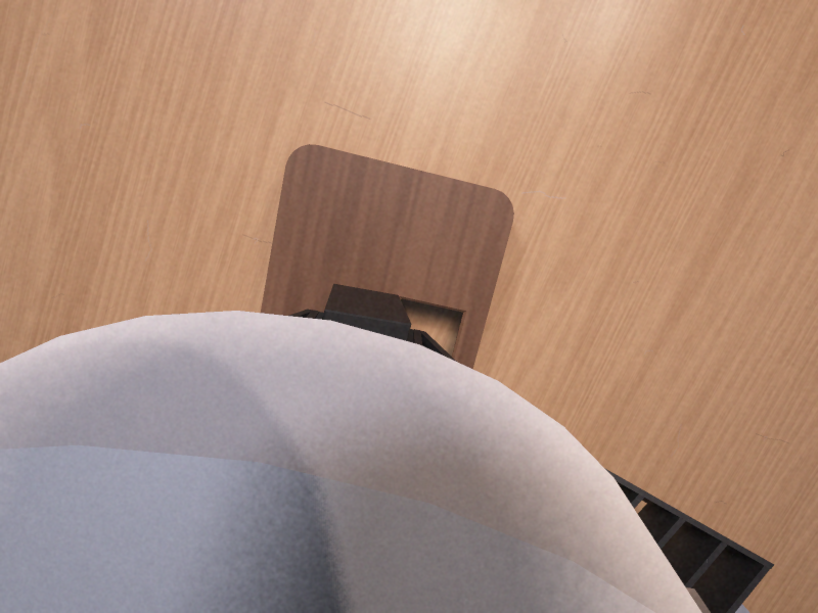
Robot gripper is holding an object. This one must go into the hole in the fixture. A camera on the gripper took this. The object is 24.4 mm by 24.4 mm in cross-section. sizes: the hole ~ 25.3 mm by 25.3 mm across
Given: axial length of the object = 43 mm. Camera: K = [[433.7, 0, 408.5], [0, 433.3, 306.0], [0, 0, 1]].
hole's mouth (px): [425, 336]
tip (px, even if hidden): [360, 320]
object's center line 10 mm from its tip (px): [360, 327]
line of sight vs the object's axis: 14°
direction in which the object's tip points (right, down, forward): [-0.11, -0.22, 0.97]
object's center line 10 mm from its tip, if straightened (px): [358, 326]
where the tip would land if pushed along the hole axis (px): [361, 317]

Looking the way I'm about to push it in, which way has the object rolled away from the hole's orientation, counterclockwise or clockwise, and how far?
Counterclockwise, 2°.

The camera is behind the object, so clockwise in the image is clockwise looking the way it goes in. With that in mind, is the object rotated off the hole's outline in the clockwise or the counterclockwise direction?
It's rotated off in the counterclockwise direction.

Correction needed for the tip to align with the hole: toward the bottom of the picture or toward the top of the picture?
down

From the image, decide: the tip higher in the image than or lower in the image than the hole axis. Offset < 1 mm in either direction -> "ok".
higher

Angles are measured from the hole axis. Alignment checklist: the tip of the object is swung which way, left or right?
left

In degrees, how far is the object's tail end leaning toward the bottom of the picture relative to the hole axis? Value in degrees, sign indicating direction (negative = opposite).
+1
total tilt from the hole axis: 4°
